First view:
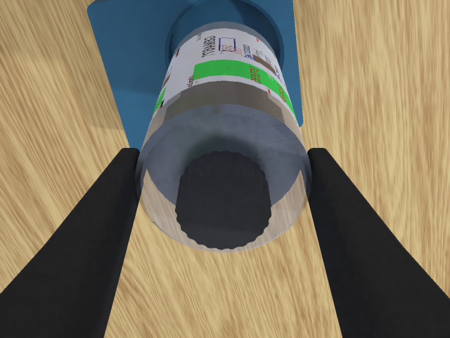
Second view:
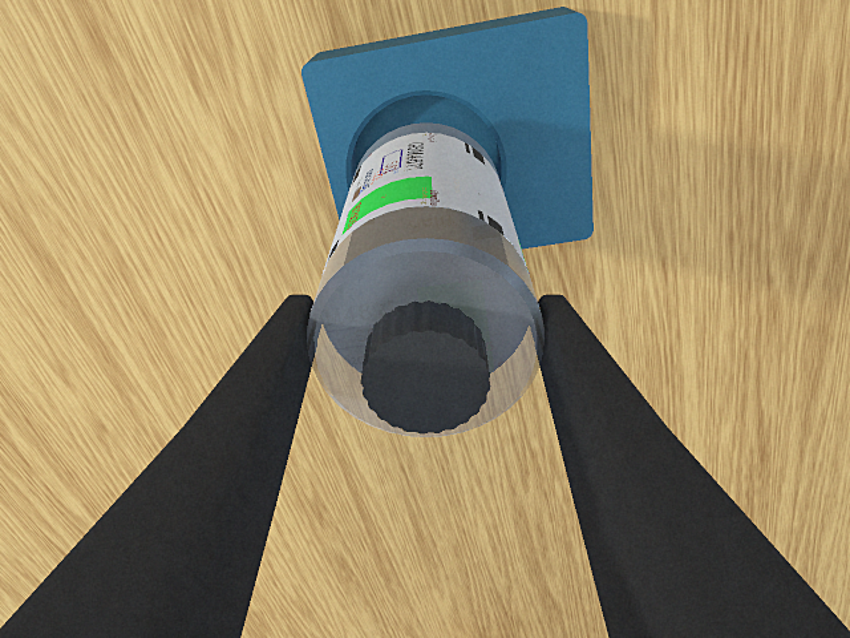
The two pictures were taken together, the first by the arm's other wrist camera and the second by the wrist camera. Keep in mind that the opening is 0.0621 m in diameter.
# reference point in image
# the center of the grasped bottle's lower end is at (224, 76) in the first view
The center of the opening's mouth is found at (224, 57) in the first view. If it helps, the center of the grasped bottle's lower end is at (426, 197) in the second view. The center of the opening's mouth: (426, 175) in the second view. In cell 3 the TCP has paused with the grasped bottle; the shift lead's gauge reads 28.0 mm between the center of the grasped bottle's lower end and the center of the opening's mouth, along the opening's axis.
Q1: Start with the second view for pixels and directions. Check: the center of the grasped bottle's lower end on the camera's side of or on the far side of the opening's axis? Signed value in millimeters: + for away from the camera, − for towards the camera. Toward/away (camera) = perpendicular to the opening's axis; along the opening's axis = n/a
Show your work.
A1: The second view: leading end at (426, 197), opening at (426, 175)
The first view: leading end at (224, 76), opening at (224, 57)
Let g be the gap along the axis, d the offset away from the second view's camera, and s the offset to the right in the second view
s ≈ 0.0 mm
In the second view it looks 7.8 mm out along the axis: 0.31 g + 0.95 d = 7.8
In the first view it looks 9.1 mm out along the axis: 0.3 g - 0.95 d = 9.1
Solving: g = 27.7 mm, d = -0.8 mm
=> -0.8
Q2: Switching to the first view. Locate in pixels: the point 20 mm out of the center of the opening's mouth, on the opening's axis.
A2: (224, 69)
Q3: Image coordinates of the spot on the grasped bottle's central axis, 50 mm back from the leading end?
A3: (224, 118)
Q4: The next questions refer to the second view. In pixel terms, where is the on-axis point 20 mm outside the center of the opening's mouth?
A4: (426, 191)
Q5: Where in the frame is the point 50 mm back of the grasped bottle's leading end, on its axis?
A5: (426, 255)
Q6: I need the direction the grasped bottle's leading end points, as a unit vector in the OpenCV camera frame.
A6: [0.00, -0.52, 0.85]
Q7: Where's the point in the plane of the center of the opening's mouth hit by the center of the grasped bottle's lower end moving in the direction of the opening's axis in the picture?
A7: (426, 173)
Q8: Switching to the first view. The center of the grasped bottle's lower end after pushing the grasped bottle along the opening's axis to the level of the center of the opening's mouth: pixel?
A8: (224, 59)
